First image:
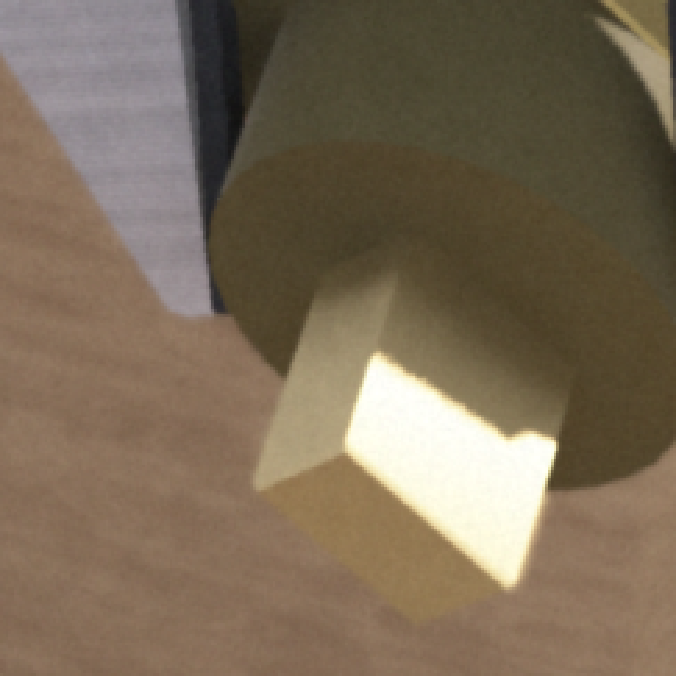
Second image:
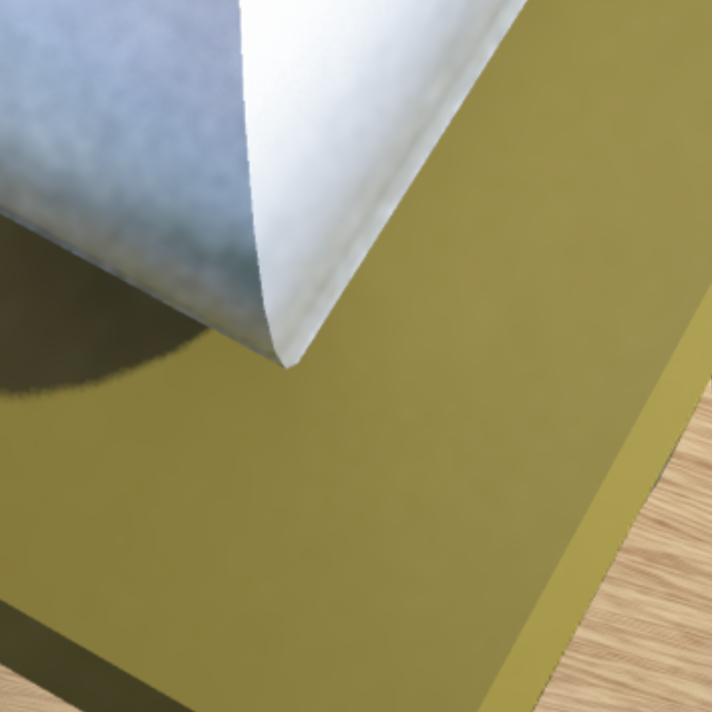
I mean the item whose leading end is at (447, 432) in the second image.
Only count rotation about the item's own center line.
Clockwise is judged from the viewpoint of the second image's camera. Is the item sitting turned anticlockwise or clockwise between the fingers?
clockwise

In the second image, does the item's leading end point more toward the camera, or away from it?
away

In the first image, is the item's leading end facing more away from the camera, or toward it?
toward

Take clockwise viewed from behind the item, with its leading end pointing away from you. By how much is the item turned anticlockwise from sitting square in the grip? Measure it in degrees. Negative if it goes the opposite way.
-28

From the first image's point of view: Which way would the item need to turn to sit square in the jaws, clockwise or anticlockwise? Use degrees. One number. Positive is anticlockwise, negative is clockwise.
-28

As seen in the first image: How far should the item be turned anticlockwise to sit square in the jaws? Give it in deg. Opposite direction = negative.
-28
